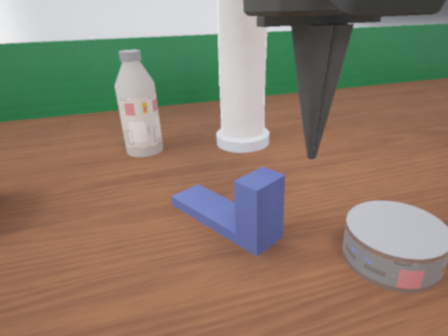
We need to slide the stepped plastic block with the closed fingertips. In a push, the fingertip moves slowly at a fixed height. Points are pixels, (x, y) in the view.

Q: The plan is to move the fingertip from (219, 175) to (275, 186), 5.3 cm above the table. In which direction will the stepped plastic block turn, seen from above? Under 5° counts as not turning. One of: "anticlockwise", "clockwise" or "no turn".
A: clockwise
